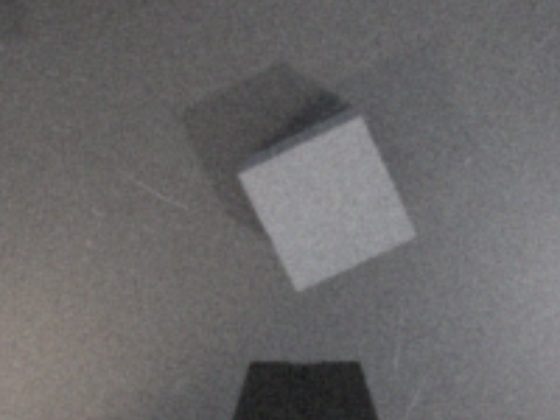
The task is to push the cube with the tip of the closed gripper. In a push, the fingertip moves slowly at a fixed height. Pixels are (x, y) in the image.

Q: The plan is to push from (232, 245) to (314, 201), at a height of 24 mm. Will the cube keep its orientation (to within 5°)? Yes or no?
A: Yes
